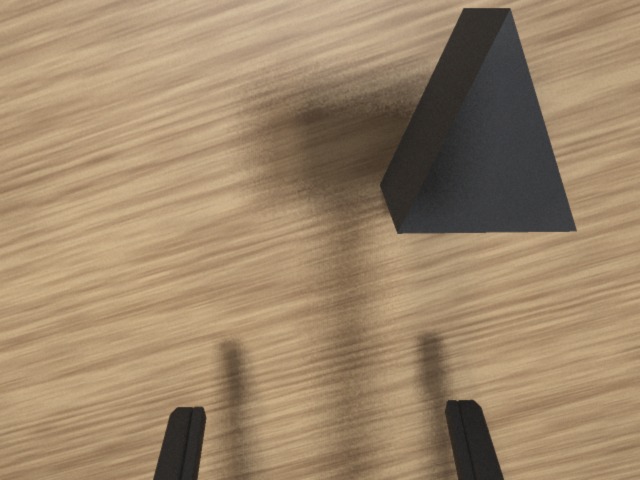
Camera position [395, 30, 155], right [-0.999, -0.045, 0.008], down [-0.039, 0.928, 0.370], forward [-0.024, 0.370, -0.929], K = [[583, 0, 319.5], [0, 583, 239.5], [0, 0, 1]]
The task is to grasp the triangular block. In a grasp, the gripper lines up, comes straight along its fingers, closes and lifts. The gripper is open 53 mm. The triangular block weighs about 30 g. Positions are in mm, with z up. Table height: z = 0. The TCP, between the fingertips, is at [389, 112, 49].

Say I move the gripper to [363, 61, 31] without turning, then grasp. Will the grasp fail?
No

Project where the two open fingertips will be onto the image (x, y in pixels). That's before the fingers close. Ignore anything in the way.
[332, 168] and [574, 162]

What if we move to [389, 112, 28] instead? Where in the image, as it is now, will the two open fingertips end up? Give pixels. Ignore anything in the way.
[219, 356] and [427, 351]

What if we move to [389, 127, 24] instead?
[223, 394] and [419, 389]
